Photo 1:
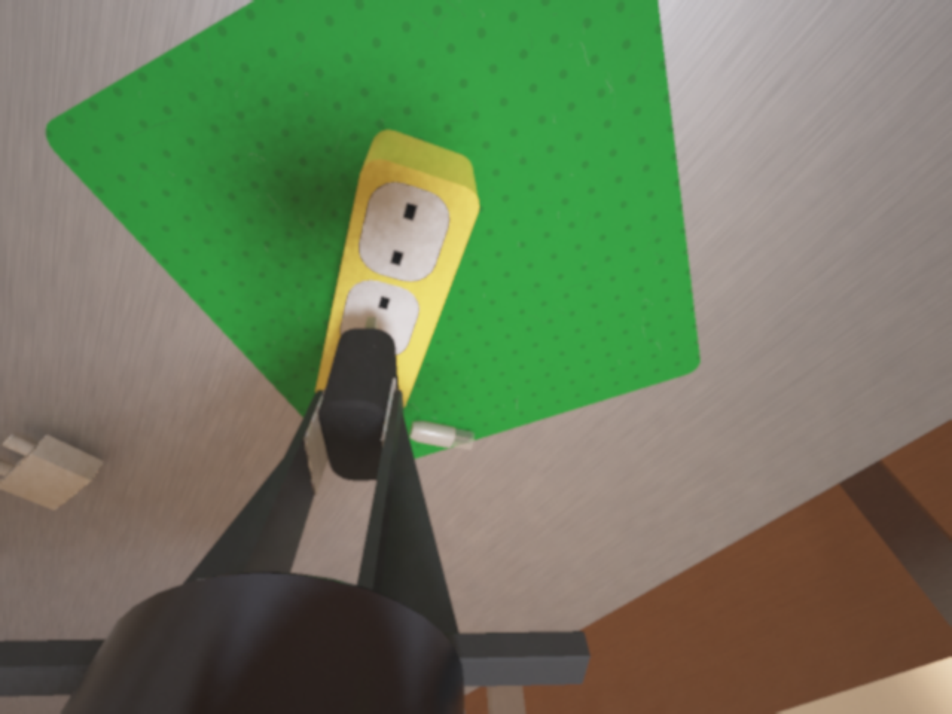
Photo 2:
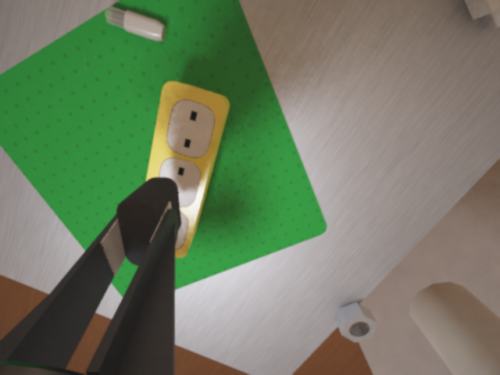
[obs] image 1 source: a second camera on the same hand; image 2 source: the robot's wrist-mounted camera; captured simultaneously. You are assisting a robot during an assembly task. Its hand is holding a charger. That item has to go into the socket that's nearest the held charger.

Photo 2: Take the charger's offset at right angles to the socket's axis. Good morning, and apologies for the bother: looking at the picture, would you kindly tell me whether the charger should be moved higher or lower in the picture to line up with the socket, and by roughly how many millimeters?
Higher, by 3.3 mm
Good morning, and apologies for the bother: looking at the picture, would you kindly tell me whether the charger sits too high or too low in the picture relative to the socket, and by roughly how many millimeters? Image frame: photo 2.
Too low, by 3.3 mm
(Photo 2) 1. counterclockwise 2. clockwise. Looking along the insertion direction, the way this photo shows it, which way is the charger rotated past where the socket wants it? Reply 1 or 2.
1
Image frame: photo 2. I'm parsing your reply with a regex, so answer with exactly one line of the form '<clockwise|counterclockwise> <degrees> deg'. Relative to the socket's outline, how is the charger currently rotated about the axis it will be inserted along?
counterclockwise 18 deg
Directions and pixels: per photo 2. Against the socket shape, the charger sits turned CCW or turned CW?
CCW
